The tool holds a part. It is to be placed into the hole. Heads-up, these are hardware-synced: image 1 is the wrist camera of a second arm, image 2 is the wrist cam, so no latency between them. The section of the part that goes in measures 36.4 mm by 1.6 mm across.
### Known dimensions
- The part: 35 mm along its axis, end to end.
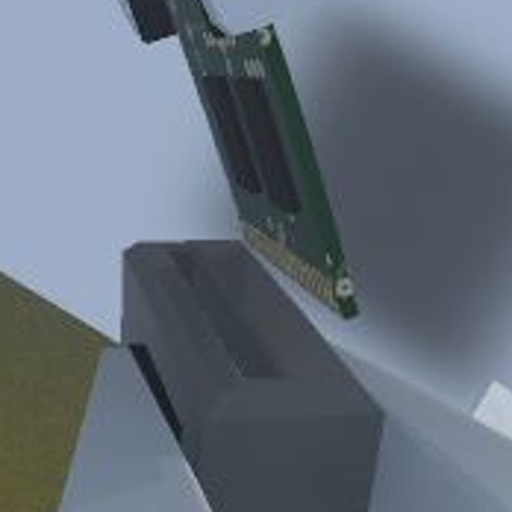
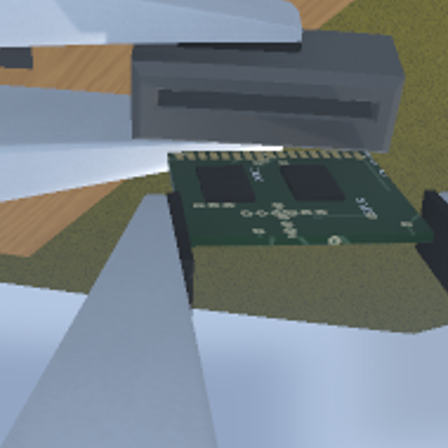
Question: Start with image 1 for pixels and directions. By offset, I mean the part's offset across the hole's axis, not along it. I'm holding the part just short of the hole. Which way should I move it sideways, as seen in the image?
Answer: Left.
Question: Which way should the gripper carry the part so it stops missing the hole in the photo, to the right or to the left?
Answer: It should carry it to the left.
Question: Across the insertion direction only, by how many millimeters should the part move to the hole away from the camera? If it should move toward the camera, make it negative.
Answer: -3.5 mm
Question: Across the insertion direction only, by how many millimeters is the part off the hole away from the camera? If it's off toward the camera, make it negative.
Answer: +3.5 mm
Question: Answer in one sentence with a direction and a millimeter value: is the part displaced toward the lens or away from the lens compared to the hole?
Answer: It is displaced 3.5 mm away from the lens.
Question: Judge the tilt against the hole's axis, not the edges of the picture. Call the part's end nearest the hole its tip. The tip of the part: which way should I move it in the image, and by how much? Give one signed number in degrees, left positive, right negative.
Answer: 20°
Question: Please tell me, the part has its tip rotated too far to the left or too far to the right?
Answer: Too far to the right.
